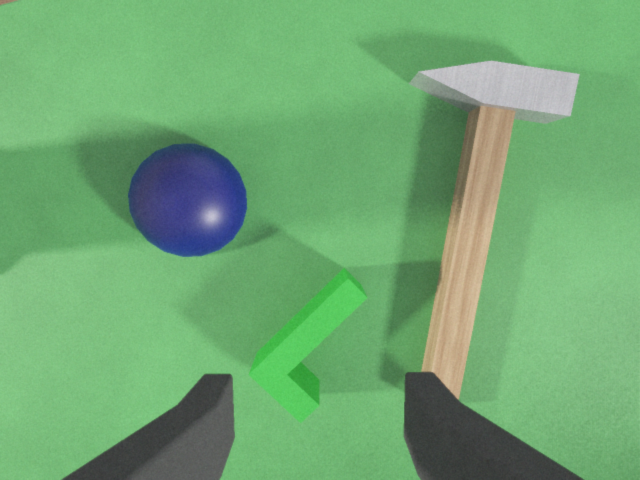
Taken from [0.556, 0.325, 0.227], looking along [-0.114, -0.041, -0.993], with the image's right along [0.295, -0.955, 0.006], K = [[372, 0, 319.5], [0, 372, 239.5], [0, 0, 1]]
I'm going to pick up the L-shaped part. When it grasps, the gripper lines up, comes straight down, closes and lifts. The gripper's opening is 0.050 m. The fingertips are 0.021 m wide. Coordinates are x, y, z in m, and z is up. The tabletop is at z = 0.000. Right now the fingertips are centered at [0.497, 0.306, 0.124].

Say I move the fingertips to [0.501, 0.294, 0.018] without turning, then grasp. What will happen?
It's held firmly, and lifts cleanly.

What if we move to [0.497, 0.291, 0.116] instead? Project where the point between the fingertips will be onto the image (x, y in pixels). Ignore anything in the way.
[365, 406]

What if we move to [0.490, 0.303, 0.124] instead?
[321, 431]

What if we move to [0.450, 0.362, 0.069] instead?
[169, 397]

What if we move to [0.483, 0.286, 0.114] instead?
[364, 445]
